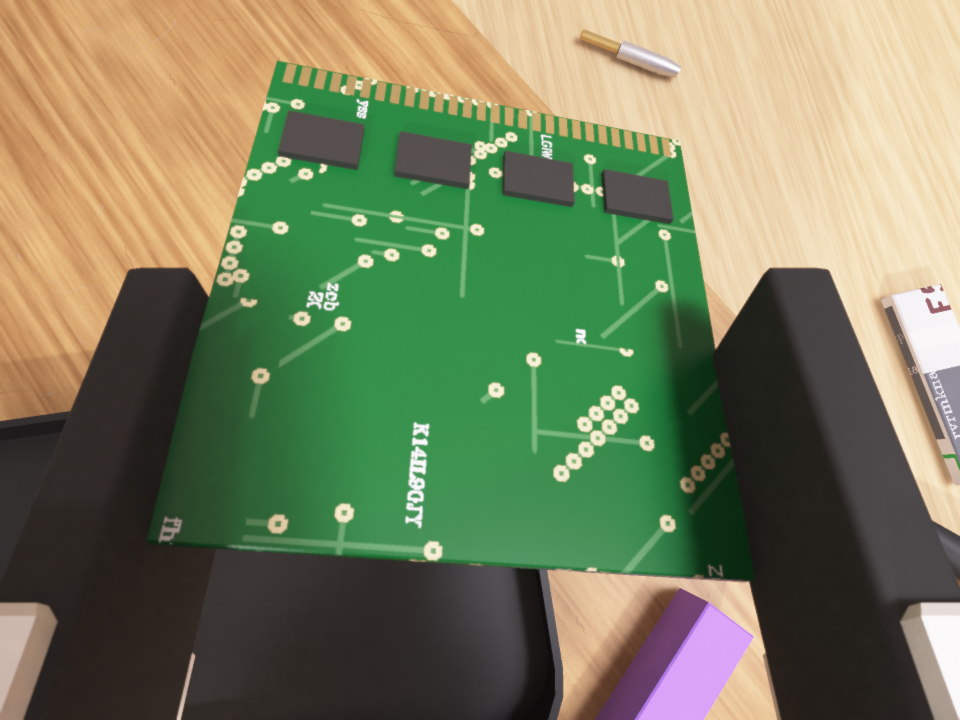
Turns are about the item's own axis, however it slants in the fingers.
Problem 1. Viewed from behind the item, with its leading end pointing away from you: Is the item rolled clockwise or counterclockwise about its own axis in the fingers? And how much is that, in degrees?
Clockwise, 12°
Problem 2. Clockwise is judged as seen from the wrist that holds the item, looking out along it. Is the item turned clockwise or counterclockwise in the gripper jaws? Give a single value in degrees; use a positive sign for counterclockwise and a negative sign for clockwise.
-12
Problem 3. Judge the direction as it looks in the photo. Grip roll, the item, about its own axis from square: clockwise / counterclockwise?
Clockwise
